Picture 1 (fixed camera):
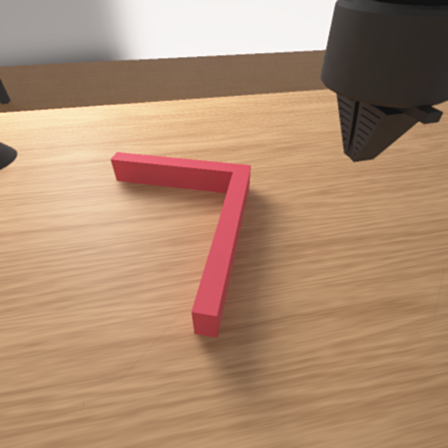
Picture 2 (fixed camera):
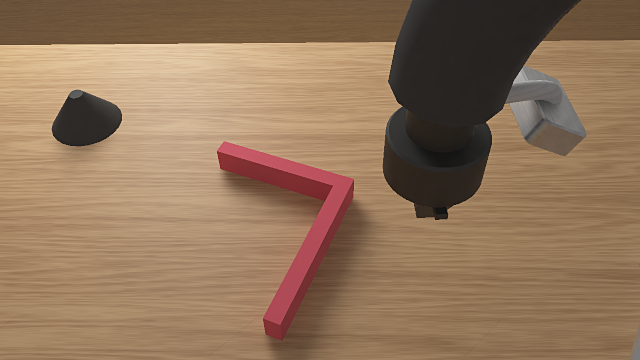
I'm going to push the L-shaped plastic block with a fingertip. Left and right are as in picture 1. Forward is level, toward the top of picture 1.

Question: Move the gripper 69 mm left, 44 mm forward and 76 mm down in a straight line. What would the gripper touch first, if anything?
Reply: The L-shaped plastic block
